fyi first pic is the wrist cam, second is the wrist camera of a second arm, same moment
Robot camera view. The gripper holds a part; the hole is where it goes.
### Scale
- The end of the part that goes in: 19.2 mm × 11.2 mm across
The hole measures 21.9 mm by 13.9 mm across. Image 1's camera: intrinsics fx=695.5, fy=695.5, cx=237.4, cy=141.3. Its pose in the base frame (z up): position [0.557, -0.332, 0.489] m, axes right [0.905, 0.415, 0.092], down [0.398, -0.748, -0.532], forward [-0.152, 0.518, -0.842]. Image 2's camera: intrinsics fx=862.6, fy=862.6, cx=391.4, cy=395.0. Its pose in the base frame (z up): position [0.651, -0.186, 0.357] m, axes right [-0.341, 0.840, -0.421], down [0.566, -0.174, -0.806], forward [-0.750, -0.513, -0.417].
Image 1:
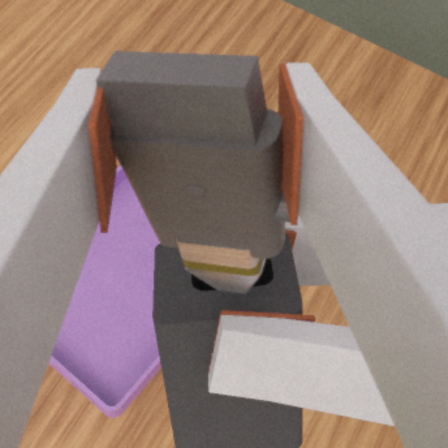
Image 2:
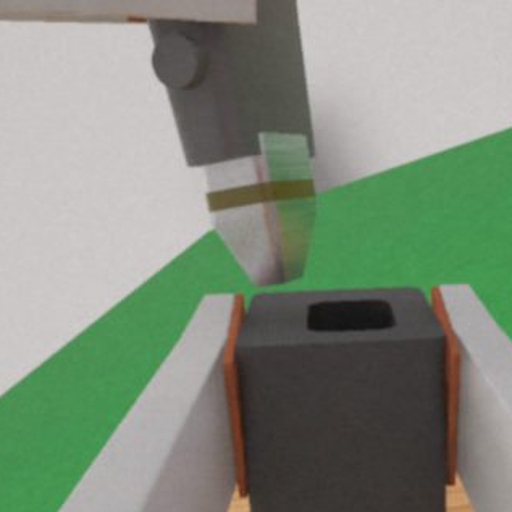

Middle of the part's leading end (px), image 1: (233,283)
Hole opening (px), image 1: (231,269)
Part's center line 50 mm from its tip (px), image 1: (194,137)
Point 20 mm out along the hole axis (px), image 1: (227,212)
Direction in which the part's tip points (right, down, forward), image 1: [0.16, 0.73, 0.66]
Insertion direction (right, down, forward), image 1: [0.05, 0.83, 0.56]
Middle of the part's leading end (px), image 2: (280,282)
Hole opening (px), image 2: (350,314)
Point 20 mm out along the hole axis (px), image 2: (345,187)
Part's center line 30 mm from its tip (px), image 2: (242,86)
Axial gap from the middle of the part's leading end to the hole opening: 0.6 cm
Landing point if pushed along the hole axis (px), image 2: (282,317)
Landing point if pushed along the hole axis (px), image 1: (234,299)
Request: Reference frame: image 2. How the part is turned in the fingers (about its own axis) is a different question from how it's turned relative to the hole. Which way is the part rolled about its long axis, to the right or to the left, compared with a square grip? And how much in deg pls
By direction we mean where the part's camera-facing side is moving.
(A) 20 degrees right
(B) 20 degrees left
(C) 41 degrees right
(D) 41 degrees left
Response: B
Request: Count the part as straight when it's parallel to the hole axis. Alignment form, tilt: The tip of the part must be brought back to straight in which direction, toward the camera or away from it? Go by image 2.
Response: The tip must be brought back 7° away from the camera.
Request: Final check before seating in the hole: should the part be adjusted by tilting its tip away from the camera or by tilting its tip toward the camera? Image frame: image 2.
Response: It should be adjusted by tilting its tip 7° away from the camera.
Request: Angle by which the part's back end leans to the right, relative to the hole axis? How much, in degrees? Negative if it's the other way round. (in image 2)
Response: -7
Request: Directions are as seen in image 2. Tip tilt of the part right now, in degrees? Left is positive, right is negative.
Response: -7°
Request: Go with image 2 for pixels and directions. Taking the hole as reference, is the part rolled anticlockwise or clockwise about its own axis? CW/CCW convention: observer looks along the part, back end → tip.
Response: Clockwise
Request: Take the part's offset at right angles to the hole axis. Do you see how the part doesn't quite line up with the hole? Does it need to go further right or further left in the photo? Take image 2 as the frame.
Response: It needs to go further right.
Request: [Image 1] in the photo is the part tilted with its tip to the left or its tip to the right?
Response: right
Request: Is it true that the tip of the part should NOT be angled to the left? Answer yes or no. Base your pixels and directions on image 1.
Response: no
